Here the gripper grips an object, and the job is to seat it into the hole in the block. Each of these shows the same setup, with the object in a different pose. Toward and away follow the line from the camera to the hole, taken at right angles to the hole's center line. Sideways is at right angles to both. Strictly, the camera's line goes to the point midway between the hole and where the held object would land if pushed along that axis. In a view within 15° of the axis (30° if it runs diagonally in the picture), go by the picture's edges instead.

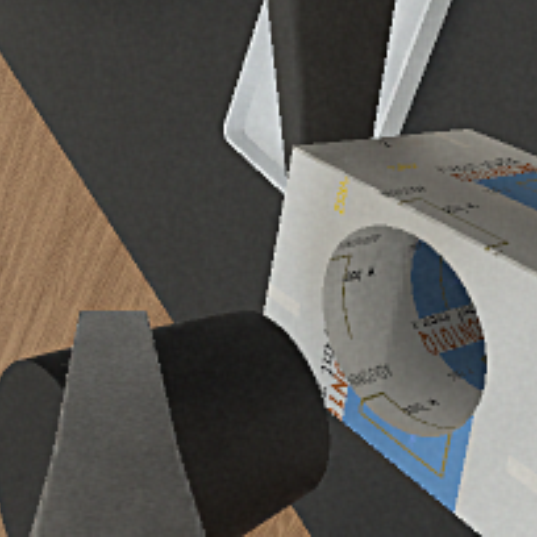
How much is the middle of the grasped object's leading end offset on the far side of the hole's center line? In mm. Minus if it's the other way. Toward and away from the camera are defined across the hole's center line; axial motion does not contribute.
19.9
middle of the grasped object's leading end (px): [264, 400]
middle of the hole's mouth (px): [397, 327]
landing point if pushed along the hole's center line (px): [330, 379]
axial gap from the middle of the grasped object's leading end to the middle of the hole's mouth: 17.1 mm

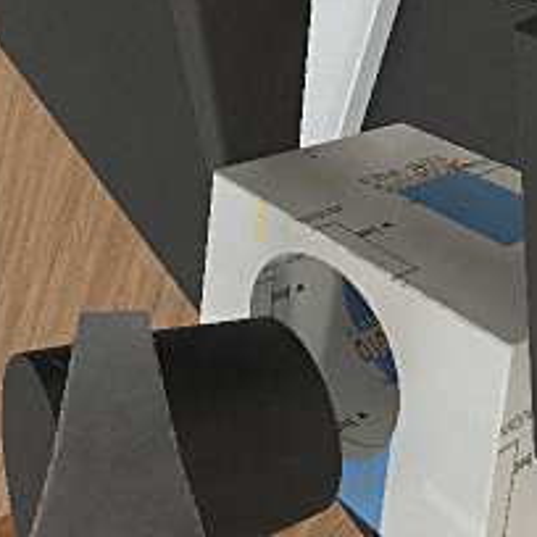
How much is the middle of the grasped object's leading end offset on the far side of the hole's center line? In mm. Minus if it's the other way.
4.8
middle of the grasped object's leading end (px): [285, 410]
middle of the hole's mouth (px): [317, 352]
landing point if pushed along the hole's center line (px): [317, 394]
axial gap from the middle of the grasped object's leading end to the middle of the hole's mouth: 8.0 mm

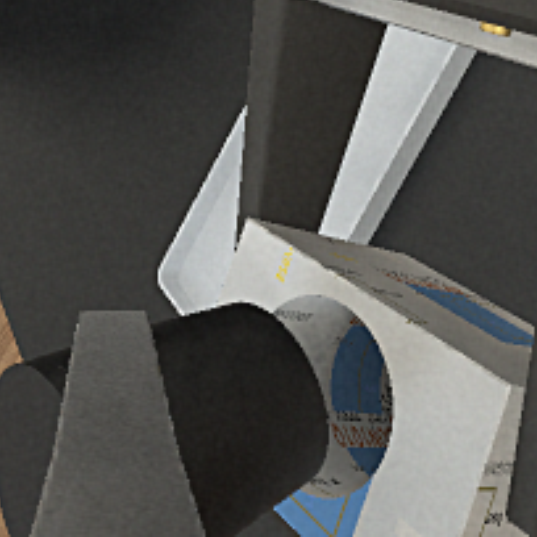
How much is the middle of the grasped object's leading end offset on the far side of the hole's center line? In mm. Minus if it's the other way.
-2.2
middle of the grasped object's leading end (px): [262, 390]
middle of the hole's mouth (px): [315, 391]
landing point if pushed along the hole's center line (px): [324, 395]
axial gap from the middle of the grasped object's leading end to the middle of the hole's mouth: 17.4 mm

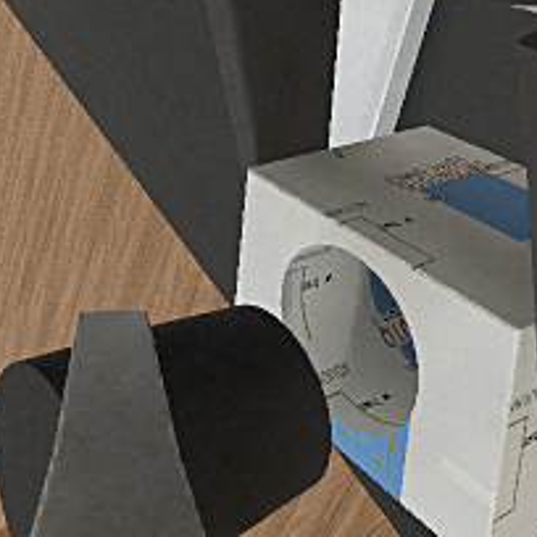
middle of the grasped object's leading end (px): [267, 394]
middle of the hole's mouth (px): [344, 336]
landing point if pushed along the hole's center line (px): [351, 358]
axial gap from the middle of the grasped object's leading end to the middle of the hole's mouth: 21.5 mm

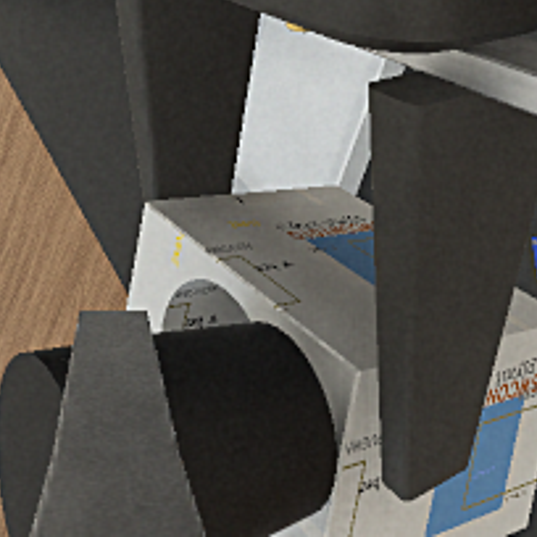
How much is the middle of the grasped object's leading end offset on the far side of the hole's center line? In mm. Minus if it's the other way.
-18.7
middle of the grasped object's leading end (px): [276, 414]
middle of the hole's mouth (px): [211, 372]
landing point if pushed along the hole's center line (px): [287, 411]
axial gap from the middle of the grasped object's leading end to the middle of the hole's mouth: 2.7 mm

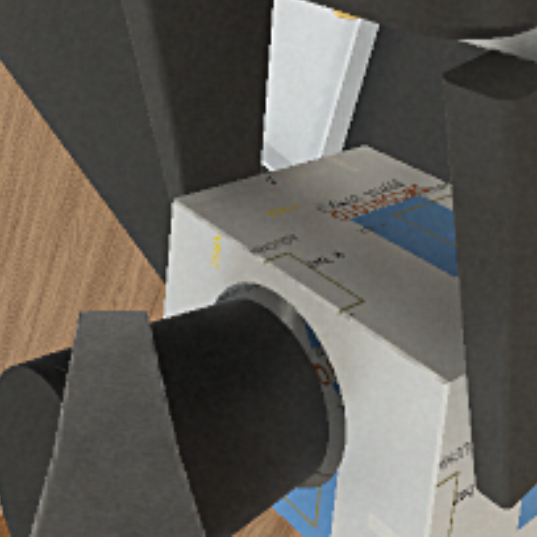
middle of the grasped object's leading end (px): [262, 387]
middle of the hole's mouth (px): [270, 381]
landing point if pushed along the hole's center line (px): [270, 383]
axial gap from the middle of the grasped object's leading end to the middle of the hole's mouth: 2.0 mm
